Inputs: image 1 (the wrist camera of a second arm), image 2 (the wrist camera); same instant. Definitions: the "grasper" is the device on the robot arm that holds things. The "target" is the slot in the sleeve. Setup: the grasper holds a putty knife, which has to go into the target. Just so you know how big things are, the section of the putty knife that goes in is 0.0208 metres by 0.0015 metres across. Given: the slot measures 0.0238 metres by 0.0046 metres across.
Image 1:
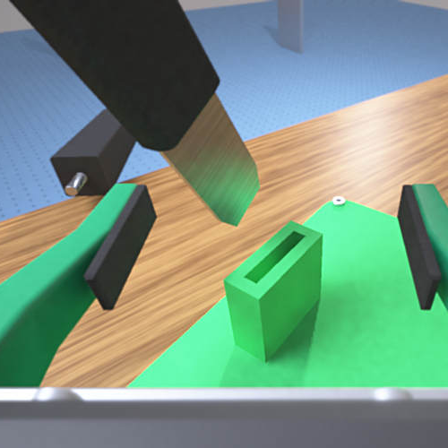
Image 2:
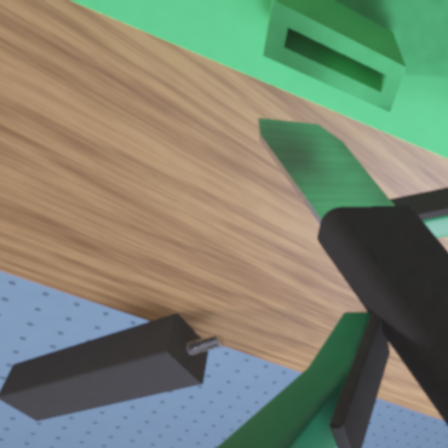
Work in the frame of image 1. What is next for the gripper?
Swing the putty knife's tail end 17 degrees right and 19 degrees farther from the camera, pivoting on its tip. Roll it 5 degrees clockwise, as seen from its tail end. Shift the putty knife 7.3 mm right and 16.7 mm closer to the camera. Then push it straight in.
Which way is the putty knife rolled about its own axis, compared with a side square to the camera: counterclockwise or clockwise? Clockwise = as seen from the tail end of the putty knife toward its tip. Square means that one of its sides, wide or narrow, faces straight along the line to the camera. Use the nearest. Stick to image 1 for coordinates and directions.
Counterclockwise
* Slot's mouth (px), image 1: [276, 255]
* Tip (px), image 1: [247, 206]
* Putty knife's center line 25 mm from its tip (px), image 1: [211, 154]
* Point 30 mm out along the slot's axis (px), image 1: [271, 163]
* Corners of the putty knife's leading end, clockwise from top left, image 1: [258, 186], [260, 187], [236, 227], [234, 226]
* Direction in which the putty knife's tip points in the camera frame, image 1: [0.23, 0.49, 0.84]
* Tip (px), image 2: [289, 122]
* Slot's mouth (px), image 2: [337, 61]
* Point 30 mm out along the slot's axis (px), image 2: [343, 112]
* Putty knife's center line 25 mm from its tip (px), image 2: [336, 183]
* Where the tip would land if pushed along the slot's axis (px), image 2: [289, 112]
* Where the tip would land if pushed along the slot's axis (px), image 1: [249, 222]
